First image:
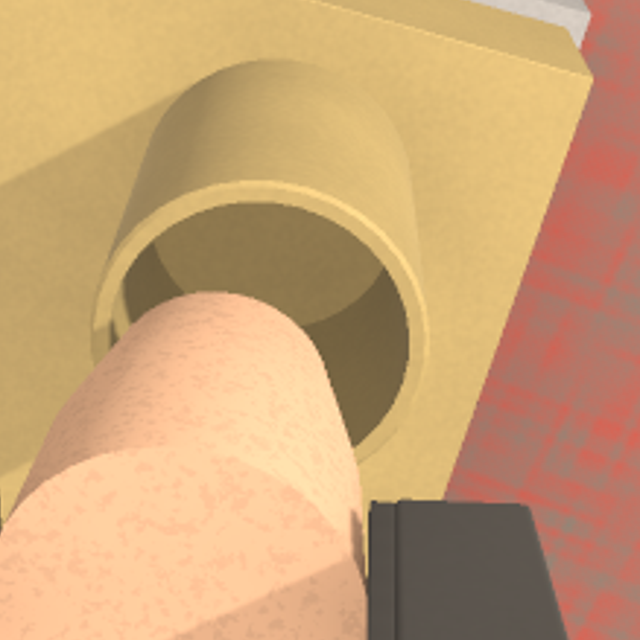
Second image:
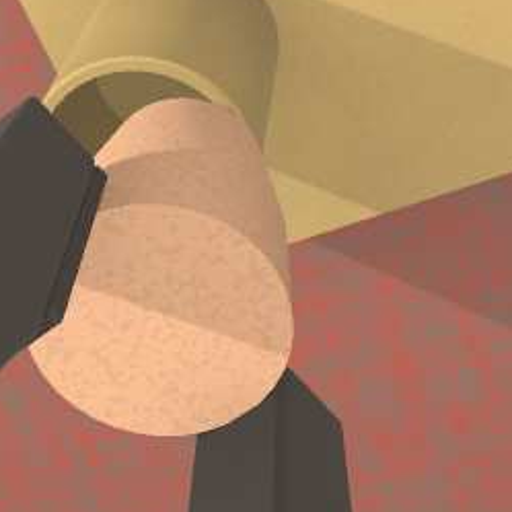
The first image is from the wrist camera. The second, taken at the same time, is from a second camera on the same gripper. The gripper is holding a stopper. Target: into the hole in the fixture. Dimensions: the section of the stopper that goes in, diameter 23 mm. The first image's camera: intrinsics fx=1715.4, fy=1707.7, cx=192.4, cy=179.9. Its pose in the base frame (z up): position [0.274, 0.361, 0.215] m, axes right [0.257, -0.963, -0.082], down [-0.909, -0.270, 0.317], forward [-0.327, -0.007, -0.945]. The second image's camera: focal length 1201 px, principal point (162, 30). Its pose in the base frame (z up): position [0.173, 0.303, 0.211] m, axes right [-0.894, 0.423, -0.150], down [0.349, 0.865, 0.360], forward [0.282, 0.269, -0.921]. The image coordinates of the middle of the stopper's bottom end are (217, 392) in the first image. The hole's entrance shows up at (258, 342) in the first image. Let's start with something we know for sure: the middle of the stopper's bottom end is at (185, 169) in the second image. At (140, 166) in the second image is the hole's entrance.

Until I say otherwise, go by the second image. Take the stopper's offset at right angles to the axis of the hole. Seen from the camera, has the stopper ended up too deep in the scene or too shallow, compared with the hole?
Too shallow
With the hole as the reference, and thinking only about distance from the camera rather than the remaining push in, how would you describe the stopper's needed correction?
Further from the camera
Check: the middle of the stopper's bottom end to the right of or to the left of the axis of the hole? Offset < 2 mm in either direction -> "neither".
Right
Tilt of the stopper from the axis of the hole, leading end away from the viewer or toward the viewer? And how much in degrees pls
Away, 1.2 deg
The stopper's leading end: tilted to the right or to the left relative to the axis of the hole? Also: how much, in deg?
Left, 2.4 deg
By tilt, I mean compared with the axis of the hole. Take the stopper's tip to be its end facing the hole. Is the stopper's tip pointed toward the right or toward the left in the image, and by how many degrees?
Toward the left, 2.4°
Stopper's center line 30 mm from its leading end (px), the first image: (174, 615)
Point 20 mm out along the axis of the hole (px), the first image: (244, 462)
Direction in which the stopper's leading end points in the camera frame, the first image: [0.10, -0.35, 0.93]
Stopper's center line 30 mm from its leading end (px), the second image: (156, 324)
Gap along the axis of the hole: 1 mm
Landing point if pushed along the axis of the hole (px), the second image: (186, 167)
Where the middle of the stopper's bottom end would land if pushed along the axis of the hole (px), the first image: (218, 389)
